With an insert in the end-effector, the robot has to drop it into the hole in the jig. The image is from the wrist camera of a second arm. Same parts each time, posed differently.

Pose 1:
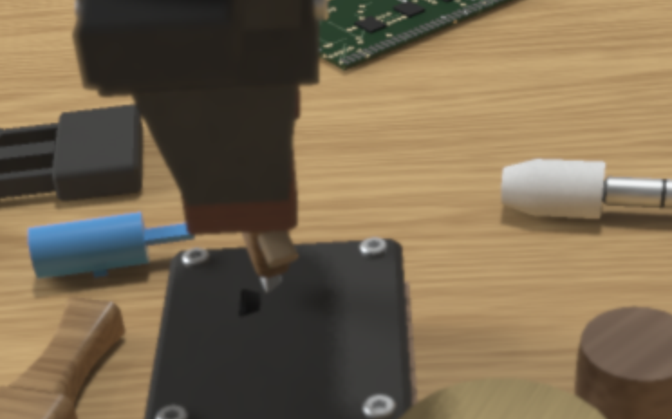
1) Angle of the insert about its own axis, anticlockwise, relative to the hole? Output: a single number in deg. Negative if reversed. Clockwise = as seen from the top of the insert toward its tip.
19

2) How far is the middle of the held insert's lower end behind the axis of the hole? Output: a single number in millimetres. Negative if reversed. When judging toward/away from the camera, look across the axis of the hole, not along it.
2

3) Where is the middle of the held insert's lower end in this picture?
(269,273)

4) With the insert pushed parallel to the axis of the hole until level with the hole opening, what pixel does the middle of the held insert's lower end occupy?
(271,291)

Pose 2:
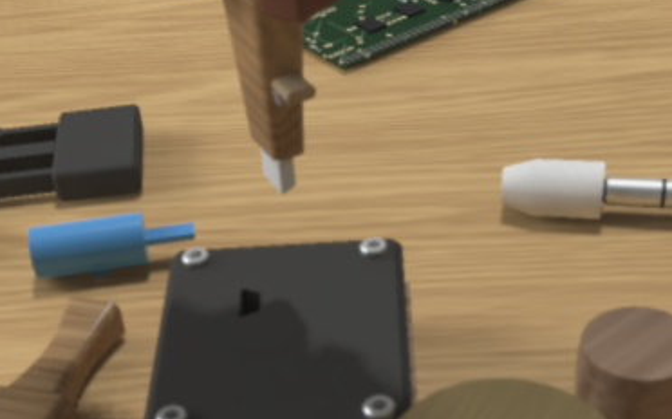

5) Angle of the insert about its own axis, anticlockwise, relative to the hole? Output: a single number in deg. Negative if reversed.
26

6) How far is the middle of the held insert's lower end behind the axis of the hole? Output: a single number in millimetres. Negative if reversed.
3

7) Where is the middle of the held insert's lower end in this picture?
(281,181)

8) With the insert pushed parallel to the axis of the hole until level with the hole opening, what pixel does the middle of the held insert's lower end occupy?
(293,285)

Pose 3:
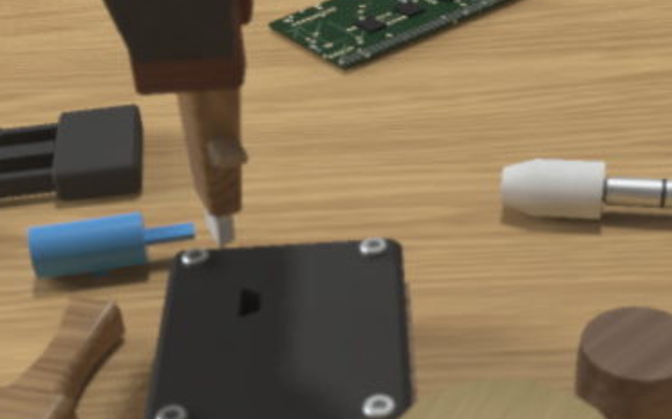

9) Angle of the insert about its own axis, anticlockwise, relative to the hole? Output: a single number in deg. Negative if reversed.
21

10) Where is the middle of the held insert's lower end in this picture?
(222,234)

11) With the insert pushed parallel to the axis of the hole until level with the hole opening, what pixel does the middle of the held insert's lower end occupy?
(233,304)

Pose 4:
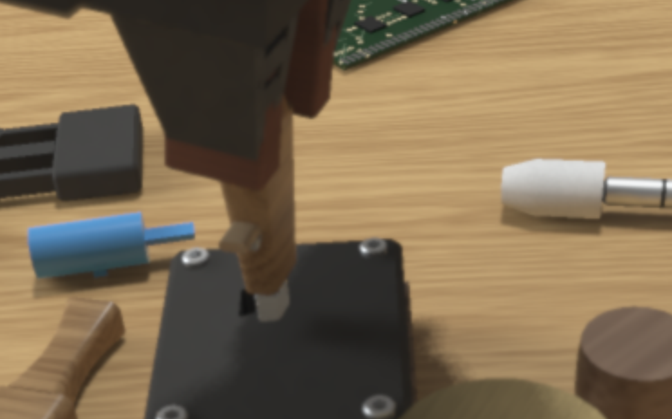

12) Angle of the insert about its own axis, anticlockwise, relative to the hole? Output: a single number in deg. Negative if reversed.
-19

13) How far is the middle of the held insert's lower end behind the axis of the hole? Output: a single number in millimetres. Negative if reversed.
-8

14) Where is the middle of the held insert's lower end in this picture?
(275,309)

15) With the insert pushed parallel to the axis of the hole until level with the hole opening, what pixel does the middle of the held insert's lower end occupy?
(277,324)

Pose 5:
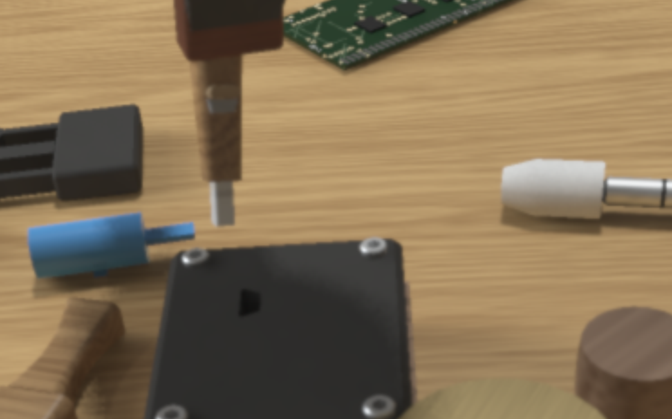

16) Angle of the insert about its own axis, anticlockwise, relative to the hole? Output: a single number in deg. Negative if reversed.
13

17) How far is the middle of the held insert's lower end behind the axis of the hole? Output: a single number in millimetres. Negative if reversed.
1

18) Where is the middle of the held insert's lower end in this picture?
(223,224)

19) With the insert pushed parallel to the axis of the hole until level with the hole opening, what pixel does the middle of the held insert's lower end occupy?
(235,301)

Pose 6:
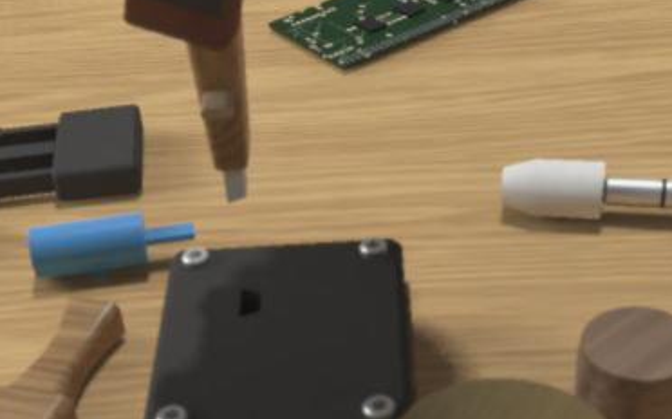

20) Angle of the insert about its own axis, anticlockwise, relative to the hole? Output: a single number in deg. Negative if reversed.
1

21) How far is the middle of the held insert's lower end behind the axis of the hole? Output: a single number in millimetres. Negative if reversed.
7

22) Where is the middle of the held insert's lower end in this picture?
(237,190)

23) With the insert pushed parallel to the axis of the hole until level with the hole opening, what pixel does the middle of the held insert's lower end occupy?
(250,280)

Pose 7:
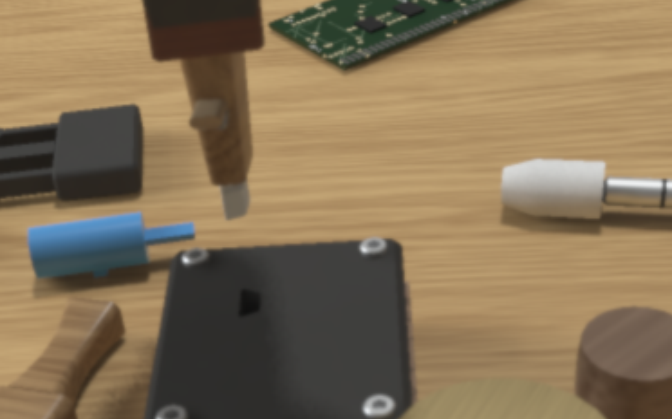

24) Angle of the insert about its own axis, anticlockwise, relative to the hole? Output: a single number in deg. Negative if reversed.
-4

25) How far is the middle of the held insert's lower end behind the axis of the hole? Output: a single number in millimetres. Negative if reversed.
-4

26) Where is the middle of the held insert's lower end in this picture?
(238,208)

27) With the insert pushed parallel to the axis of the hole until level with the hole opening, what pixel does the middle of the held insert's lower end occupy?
(254,315)

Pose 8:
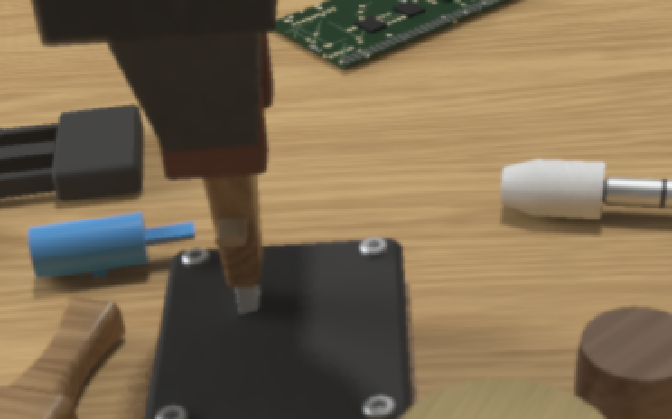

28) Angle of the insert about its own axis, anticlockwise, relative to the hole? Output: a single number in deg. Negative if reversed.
0

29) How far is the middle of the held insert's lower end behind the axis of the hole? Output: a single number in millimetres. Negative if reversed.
0

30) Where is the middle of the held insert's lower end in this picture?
(250,301)

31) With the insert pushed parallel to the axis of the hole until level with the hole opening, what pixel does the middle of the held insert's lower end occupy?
(250,302)
